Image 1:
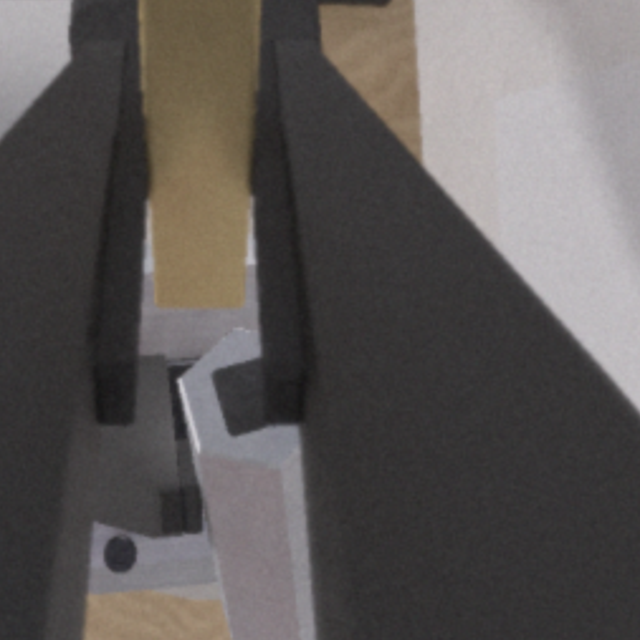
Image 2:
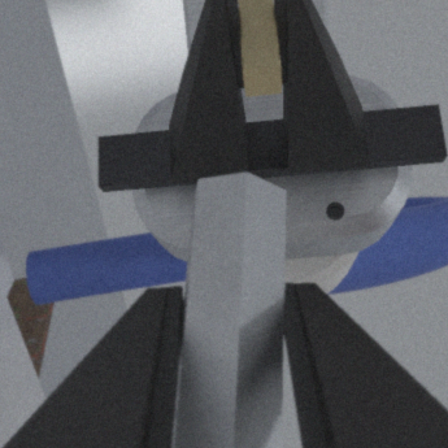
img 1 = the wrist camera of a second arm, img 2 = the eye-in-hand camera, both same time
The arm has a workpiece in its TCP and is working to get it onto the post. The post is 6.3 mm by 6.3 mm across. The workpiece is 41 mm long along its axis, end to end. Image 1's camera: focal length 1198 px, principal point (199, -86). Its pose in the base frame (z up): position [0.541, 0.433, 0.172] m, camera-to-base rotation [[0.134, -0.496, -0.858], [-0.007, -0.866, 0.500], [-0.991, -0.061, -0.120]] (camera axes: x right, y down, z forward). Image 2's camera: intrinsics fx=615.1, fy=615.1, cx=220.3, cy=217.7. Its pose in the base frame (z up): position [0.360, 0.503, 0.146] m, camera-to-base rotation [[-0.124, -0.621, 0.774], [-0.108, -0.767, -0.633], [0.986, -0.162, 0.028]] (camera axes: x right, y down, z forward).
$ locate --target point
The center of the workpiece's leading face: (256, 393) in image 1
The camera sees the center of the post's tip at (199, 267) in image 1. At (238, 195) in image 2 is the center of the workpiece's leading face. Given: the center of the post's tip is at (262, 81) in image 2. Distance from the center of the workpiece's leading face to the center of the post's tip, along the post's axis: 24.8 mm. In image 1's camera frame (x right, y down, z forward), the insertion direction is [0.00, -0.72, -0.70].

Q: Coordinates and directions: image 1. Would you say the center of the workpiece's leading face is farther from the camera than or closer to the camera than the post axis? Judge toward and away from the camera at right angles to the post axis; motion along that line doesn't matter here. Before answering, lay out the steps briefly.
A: Leading end at (256, 393), post at (199, 267)
Gap along the axis ≈ 24.8 mm
Pushed straight on, it lands at (267, 245)
Its miss has a component of 25.5 px farther from the camera
Scale that way ≈ 12.35 px/mm
Offset = 25.5 / 12.35 = 2.1 mm
=> Farther
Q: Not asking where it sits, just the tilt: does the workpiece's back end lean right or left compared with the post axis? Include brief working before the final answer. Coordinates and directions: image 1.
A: Leading end at (256, 393)
30 mm back along its center line: (277, 560)
If it were straight, that would be at (246, 518)
The difference has a component of 31.4 px right
At about 9.67 px/mm, that's 31.4 / 9.67 = 3.2 mm
Its back end leans asin(3.2 / 30) = 6° that way, so its leading end points left
=> Right
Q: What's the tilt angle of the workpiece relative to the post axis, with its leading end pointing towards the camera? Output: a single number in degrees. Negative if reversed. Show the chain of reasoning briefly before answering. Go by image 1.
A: Leading end at (256, 393)
30 mm back along its center line: (277, 560)
If it were straight, that would be at (246, 518)
The difference has a component of 41.7 px closer to the camera
At about 10.28 px/mm, that's 41.7 / 10.28 = 4.1 mm
Its back end leans asin(4.1 / 30) = 8° that way, so its leading end points farther from the camera
=> -8
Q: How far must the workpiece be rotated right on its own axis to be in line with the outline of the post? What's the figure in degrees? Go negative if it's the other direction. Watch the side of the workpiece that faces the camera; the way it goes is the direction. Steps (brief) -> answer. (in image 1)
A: Across its leading end, its midline runs from (187, 413) to (324, 373)
Matched to the post, that would run from (185, 397) to (327, 389)
So it's rolled about 15° right
=> -15
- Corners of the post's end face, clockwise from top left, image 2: (242, 69), (280, 65), (282, 93), (245, 97)
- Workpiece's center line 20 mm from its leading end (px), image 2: (230, 329)
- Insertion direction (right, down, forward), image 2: [-0.02, -0.82, 0.57]
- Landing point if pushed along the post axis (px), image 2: (232, 76)
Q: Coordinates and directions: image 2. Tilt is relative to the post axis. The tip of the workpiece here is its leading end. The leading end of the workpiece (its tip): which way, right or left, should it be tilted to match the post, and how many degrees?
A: Left, 6°
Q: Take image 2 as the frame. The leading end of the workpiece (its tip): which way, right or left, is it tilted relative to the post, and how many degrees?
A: Right, 6°
